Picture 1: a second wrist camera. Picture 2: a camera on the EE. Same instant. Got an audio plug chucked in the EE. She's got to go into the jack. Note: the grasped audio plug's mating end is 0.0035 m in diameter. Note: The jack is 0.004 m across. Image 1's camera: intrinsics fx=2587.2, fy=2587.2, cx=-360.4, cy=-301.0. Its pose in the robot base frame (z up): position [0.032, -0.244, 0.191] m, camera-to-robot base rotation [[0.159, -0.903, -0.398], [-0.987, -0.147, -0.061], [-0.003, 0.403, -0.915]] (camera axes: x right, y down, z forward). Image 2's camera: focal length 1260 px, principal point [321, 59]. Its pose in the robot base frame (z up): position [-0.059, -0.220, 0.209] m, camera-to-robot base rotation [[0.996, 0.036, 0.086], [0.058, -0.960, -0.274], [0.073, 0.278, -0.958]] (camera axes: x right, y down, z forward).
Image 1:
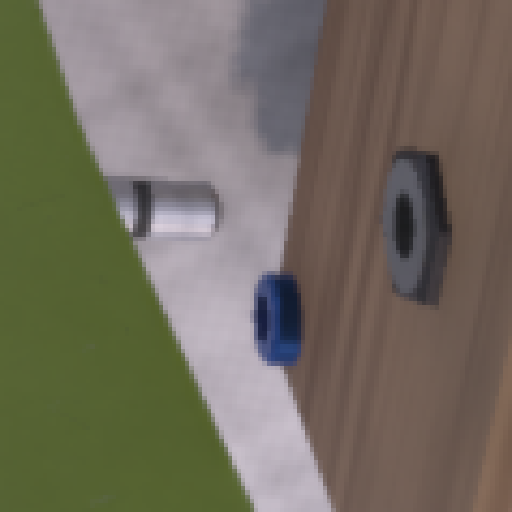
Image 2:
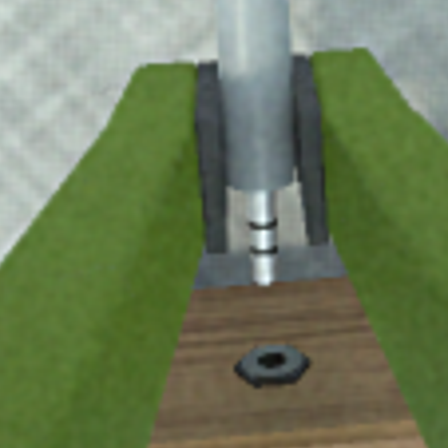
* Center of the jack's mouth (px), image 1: [404, 225]
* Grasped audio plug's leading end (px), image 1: [215, 212]
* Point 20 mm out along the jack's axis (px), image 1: [65, 213]
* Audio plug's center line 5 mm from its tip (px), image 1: [131, 208]
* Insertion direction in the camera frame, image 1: [1.00, 0.04, 0.01]
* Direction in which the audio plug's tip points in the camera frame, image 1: [1.00, 0.06, 0.04]
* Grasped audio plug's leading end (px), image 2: [265, 280]
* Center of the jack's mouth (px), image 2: [272, 360]
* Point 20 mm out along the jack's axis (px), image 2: [261, 217]
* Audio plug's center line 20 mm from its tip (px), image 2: [258, 132]
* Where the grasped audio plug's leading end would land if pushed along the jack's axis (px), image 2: [271, 357]
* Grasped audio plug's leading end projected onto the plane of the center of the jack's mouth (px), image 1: [401, 218]
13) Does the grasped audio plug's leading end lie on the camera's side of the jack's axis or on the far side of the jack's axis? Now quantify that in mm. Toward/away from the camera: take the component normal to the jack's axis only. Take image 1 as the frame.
0.6 mm to the far side
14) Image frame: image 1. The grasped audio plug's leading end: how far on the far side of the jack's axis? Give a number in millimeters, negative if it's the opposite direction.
0.6
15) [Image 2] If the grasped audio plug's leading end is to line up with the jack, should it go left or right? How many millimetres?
0.0 mm
